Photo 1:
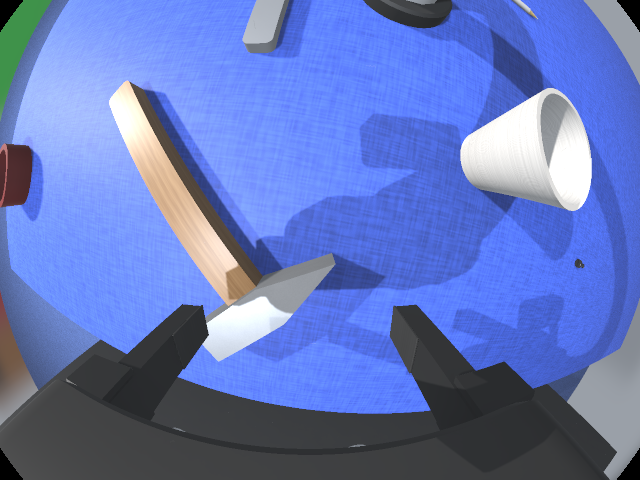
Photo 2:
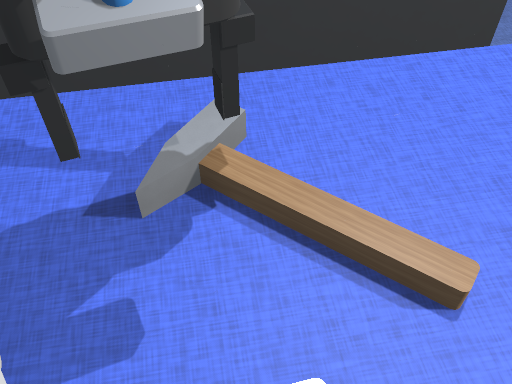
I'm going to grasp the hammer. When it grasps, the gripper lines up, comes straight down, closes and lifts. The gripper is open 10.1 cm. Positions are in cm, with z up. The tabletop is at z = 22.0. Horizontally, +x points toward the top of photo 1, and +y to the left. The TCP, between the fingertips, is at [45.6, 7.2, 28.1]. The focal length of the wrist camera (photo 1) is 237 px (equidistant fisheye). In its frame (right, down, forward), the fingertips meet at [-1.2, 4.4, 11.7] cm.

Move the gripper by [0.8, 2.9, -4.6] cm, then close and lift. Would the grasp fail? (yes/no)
yes
